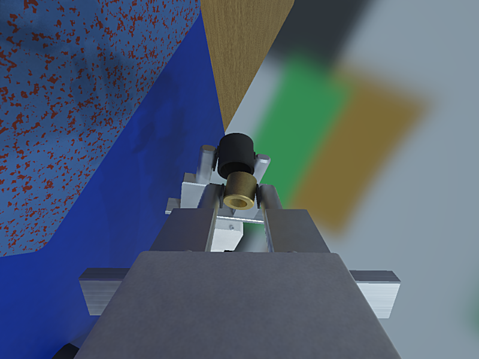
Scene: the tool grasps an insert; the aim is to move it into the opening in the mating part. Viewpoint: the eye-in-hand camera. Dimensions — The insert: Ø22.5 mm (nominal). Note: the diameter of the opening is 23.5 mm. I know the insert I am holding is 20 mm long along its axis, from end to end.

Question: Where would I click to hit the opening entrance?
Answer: [235, 171]

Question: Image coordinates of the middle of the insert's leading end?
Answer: [242, 180]

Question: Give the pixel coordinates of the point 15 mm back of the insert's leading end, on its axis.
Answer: [239, 197]

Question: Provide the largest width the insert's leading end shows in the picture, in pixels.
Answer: 30 px

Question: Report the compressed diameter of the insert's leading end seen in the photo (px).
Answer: 16 px

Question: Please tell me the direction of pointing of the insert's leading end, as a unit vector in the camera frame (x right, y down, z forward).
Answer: [0.16, -0.83, 0.54]

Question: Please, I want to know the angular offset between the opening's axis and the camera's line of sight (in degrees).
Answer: 54.7°

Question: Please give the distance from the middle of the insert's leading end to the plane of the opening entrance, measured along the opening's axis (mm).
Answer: 6.3 mm

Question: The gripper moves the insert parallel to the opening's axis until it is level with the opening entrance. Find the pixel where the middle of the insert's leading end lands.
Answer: [242, 173]

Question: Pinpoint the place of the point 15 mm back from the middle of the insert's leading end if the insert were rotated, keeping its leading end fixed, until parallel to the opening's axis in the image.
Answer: [242, 197]

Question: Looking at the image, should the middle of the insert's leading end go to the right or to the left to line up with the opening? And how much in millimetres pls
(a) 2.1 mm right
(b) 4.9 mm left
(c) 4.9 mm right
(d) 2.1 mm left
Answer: b

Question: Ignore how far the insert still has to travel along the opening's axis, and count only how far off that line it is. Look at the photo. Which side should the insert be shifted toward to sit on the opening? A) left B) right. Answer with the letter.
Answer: A

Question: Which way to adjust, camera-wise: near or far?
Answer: Near.

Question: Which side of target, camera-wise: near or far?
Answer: Far.

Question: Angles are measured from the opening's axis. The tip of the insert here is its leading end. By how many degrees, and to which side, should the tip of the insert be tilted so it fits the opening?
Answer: 8.5° to the left

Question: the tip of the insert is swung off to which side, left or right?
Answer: right
